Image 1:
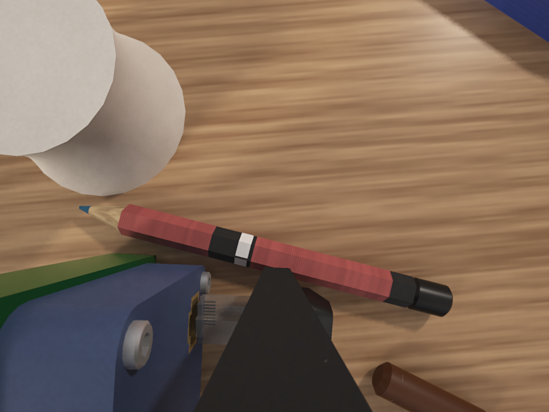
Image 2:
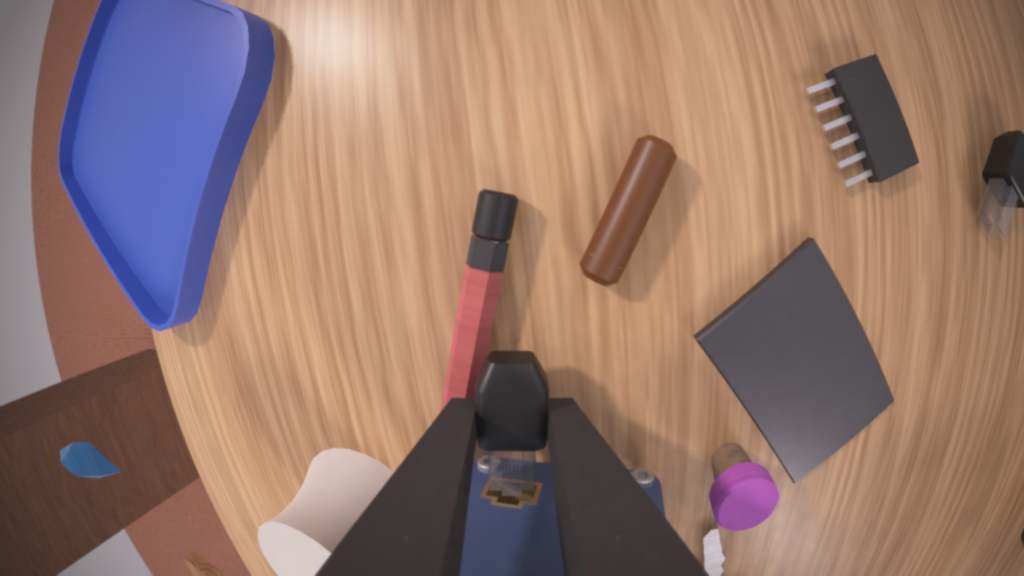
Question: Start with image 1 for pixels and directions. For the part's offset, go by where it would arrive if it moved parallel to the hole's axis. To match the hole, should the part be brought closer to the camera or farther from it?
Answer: Closer

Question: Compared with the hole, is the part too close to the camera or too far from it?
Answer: Too far

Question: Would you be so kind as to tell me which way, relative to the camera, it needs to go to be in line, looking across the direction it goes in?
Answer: Toward the camera

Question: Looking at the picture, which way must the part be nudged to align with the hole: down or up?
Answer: Down
